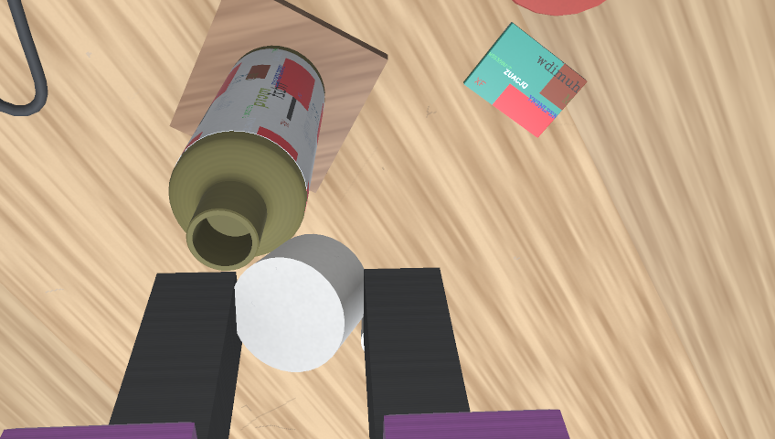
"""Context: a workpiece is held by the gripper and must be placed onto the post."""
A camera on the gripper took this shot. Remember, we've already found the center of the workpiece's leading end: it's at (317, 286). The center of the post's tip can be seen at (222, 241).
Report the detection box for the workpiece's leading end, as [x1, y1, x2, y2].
[267, 233, 369, 337]
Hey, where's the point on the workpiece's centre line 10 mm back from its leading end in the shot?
(297, 305)
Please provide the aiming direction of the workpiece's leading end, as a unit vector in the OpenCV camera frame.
[0.26, -0.25, 0.93]
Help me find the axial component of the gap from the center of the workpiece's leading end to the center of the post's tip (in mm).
12.7
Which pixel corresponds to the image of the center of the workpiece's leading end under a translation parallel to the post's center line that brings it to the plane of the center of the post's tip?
(321, 251)
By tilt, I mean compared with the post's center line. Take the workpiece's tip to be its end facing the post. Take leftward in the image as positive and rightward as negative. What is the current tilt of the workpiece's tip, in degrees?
-19.4°
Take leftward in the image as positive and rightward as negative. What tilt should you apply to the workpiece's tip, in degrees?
19.4°
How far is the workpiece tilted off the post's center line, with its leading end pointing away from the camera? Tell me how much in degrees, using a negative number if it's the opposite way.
9.0
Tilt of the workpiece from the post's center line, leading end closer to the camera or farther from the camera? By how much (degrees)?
9.0° farther
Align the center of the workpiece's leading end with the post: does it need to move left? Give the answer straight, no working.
yes
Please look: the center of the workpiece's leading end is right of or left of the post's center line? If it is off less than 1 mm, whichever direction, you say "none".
right
